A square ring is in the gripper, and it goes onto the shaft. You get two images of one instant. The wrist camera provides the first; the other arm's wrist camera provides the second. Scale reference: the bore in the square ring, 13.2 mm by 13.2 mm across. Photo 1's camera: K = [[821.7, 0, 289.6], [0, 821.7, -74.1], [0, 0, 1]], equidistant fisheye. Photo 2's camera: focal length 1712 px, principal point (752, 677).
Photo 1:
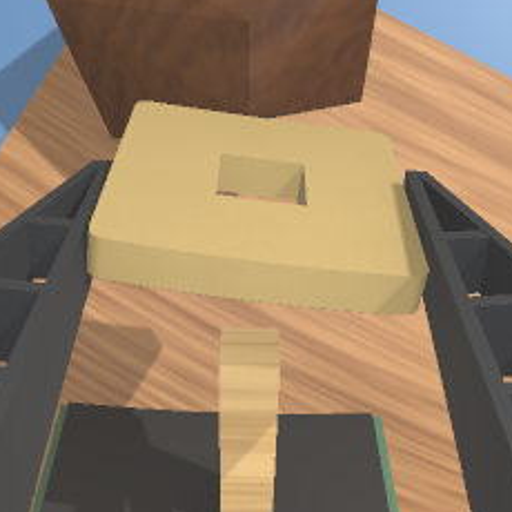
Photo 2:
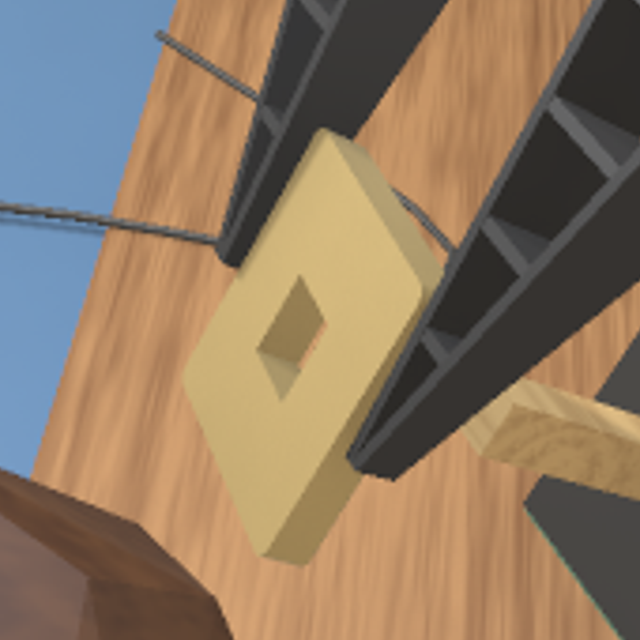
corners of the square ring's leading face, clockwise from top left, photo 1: (134, 133), (380, 166), (420, 317), (83, 277)
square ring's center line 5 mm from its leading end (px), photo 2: (302, 342)
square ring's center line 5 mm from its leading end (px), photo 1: (260, 188)
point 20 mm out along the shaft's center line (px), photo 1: (252, 254)
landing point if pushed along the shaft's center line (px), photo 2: (486, 400)
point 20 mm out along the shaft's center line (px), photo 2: (377, 378)
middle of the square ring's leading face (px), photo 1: (255, 216)
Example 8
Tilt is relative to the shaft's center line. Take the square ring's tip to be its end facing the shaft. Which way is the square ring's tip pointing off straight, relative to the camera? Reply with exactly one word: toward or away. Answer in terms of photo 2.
toward
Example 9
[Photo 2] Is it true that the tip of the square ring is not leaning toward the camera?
No
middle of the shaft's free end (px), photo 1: (249, 346)
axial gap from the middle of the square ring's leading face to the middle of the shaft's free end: 2.85 cm
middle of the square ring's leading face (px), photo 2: (333, 353)
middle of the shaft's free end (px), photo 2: (482, 410)
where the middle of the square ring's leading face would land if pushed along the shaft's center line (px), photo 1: (251, 352)
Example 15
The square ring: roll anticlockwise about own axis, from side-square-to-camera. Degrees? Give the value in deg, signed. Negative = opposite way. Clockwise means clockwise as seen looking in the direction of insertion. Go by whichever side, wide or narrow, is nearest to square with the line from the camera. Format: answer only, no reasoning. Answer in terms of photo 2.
-25
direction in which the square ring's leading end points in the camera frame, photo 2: [0.69, 0.18, 0.70]
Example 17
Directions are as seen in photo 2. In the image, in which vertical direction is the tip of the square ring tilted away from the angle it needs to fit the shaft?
Down
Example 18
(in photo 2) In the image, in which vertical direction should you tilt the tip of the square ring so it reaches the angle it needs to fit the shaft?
Up
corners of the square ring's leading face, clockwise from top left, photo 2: (362, 141), (470, 309), (303, 574), (220, 389)
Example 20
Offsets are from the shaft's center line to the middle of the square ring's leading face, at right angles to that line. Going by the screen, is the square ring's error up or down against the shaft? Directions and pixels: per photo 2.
The error is up on the screen.
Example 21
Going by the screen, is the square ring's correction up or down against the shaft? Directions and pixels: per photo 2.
The correction is down on the screen.
